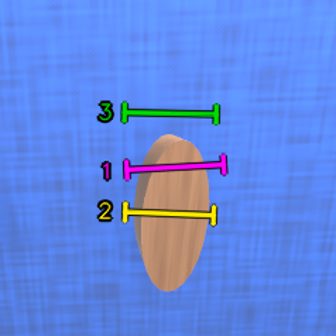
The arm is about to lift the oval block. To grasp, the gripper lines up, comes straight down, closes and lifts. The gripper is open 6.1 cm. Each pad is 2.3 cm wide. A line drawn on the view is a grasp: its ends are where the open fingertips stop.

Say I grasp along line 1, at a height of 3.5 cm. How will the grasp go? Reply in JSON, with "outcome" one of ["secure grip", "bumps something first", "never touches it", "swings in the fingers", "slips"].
{"outcome": "secure grip"}
